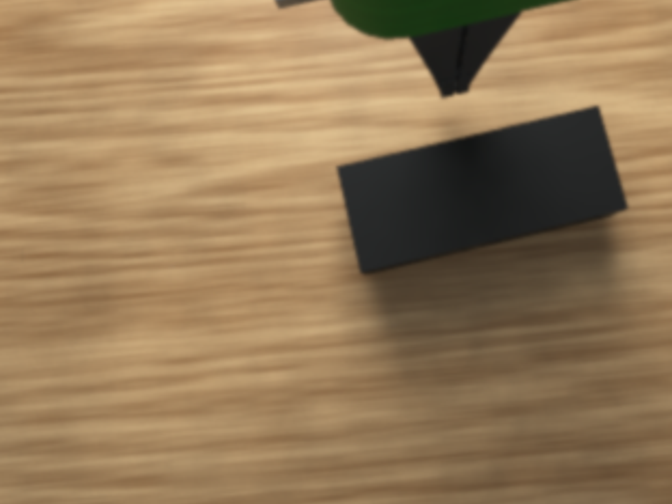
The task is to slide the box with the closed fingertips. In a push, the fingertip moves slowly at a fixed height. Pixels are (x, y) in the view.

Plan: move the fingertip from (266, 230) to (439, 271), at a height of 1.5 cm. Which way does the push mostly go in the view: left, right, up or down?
right

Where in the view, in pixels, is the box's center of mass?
(478, 192)

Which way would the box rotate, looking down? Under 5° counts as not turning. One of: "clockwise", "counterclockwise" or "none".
counterclockwise
